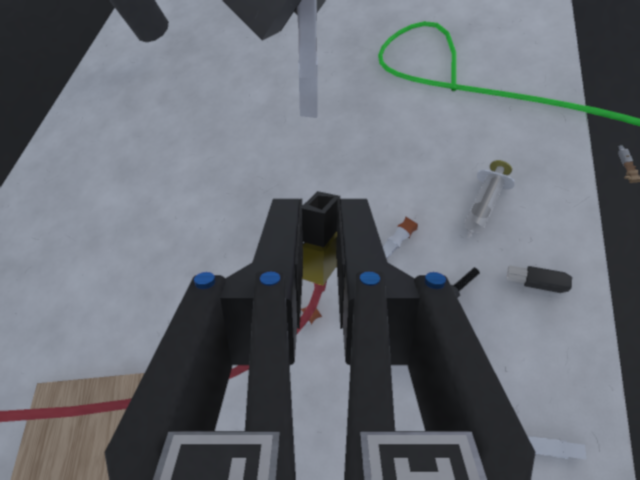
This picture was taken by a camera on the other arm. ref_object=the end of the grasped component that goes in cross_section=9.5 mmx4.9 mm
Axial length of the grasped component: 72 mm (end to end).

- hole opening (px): (320, 201)
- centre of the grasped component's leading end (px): (308, 111)
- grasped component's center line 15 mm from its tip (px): (308, 57)
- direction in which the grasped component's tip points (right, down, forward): [0.00, 0.76, 0.65]
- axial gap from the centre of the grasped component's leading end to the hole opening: 27.6 mm
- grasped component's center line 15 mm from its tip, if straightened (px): (308, 55)
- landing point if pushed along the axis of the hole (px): (309, 196)
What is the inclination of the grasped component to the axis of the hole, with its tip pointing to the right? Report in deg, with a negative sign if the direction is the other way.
0.1
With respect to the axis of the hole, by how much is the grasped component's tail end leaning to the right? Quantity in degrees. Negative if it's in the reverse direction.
-0.1
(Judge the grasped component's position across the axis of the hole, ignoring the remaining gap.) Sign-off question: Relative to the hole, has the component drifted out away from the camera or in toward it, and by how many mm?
Out away from the camera, 3.4 mm
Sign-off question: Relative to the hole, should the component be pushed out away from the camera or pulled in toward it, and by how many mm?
In toward the camera, 3.4 mm
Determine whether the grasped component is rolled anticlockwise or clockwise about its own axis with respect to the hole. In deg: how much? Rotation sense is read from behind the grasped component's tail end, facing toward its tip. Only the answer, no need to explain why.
anticlockwise, 24.9°
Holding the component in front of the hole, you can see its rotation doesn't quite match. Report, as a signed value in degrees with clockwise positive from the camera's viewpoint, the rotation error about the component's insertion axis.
-24.9 degrees
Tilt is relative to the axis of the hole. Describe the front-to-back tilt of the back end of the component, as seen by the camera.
Leaning toward the camera
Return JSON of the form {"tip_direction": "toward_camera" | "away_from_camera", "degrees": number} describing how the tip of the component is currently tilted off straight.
{"tip_direction": "away_from_camera", "degrees": 7.5}
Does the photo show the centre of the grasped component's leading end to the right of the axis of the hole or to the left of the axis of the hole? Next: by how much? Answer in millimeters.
left, 3.6 mm
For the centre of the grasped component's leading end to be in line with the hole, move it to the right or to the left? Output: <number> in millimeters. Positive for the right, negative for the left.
3.6
